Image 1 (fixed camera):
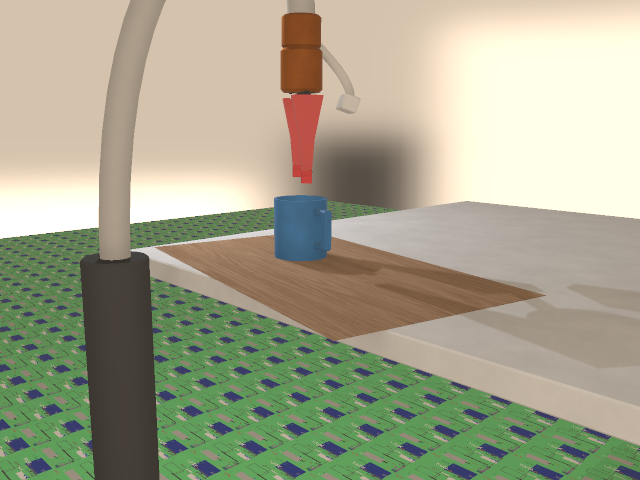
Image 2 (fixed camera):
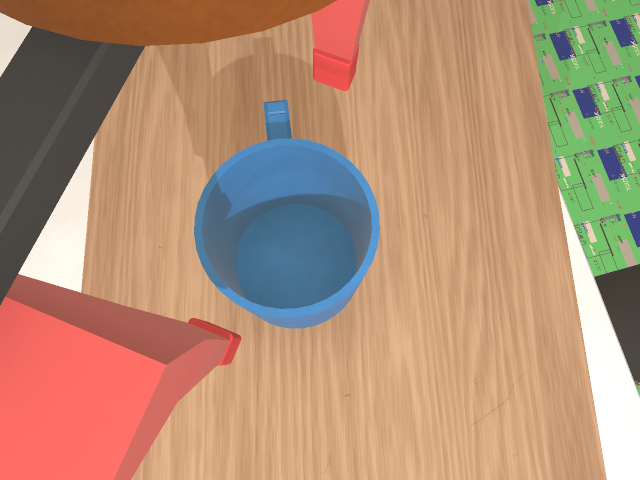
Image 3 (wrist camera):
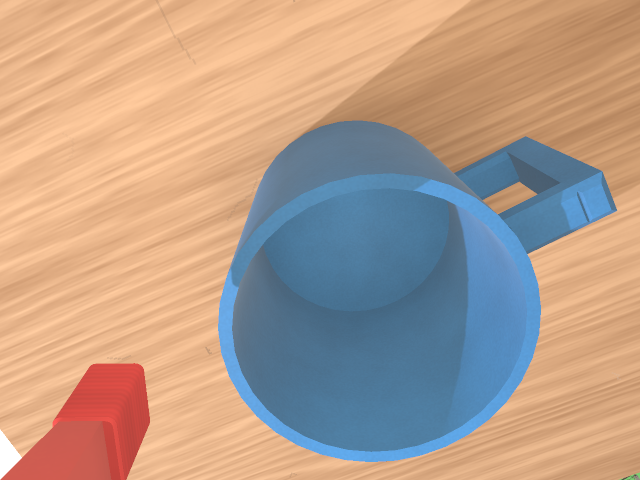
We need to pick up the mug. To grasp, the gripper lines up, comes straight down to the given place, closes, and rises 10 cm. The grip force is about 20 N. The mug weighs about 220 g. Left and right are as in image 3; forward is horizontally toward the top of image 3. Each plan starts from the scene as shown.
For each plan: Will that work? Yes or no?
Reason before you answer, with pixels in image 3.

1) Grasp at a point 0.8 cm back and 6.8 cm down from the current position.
Open fingertips: (207, 291) and (527, 288)
Their height above the table: 4.9 cm
Way in: clear.
The fingers overlap it by 4.0 cm from their tips.
Width at the pads: 7.9 cm
Once gripped, the pads press on it head-on.
Weight: about 220 g
Center of mass: (378, 249), 1.2 cm horizontally from the middle of where it's gripped
The pads can hold that.
Answer: Yes

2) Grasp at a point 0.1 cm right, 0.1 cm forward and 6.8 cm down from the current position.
Open fingertips: (210, 265) and (534, 262)
Their height above the table: 4.8 cm
Way in: clear.
The fingers overlap it by 4.0 cm from their tips.
Width at the pads: 7.9 cm
Once gripped, the pads press on it head-on.
Weight: about 220 g
Center of mass: (378, 249), 0.8 cm horizontally from the middle of where it's gripped
The pads can hold that.
Answer: Yes
